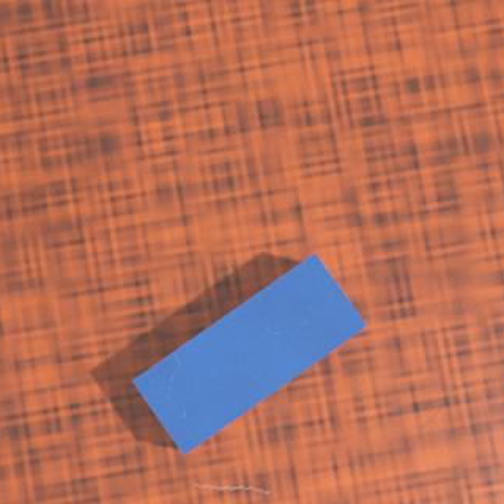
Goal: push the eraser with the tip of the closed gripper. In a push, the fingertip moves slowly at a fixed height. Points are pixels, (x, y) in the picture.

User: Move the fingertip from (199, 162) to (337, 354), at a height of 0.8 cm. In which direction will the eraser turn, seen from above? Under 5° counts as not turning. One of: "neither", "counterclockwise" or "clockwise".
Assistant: clockwise
